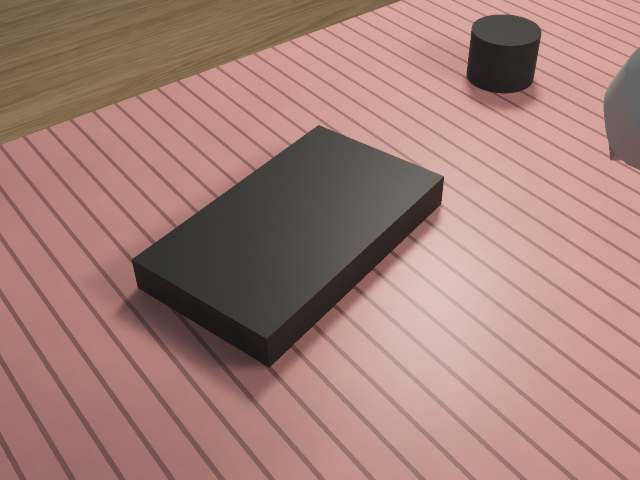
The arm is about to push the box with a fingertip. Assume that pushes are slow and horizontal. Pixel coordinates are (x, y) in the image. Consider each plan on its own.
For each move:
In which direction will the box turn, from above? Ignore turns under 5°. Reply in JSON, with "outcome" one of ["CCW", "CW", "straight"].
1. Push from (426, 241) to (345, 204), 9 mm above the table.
{"outcome": "CCW"}
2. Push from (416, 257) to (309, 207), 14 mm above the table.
{"outcome": "CCW"}
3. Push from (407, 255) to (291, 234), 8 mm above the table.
{"outcome": "straight"}
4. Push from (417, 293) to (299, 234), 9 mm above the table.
{"outcome": "straight"}
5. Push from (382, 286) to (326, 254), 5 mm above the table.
{"outcome": "straight"}
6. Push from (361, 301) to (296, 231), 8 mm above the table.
{"outcome": "straight"}
